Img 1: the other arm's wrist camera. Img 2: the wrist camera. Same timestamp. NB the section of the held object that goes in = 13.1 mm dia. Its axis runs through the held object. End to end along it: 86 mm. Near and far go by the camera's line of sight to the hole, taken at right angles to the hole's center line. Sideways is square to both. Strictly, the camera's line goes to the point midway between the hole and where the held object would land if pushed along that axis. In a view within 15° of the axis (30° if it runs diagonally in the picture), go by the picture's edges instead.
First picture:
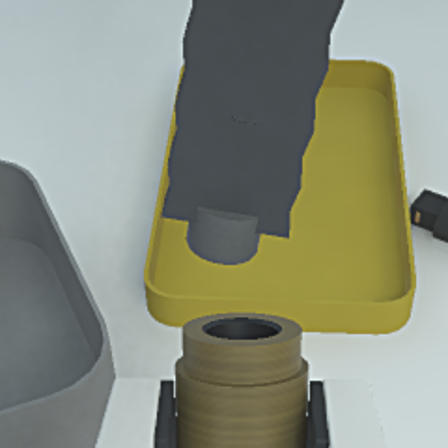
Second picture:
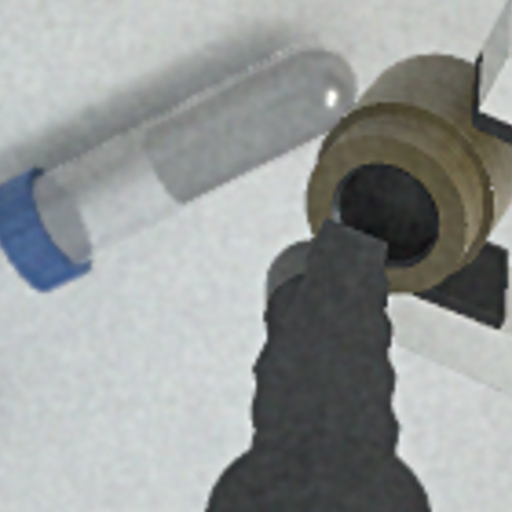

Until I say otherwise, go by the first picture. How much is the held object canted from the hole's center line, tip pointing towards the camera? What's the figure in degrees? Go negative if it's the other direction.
-19
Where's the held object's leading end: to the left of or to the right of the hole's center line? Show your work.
Tip at (221, 246), hole at (242, 328)
Gap along the axis ≈ 14.8 mm
Pushed straight in, it lands at (221, 325)
Its miss has a component of 20.4 px to the left
Scale that way ≈ 5.37 px/mm
Offset = 20.4 / 5.37 = 3.8 mm
Final answer: Left
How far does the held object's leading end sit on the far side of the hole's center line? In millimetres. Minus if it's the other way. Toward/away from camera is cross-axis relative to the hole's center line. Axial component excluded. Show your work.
The first picture: tip at (221, 246), hole at (242, 328)
The second picture: tip at (318, 283), hole at (385, 217)
Let g be the gap along the axis, d the offset away from the first picture's camera, and s the offset to the right in the first picture
s ≈ -3.8 mm
In the first picture it looks 14.8 mm out along the axis: 0.96 g + 0.28 d = 14.8
In the second picture it looks -1.5 mm across the axis (right is positive): -0.99 d - 0.16 s = -1.5
Solving: g = 14.8 mm, d = 2.1 mm
Final answer: +2.1
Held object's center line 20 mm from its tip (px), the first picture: (239, 142)
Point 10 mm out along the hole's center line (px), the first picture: (242, 275)
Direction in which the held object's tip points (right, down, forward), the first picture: [-0.17, 0.75, 0.64]
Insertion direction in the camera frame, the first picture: [-0.01, 0.93, 0.36]
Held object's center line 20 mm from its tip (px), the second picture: (318, 367)
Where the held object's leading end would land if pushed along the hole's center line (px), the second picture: (359, 230)
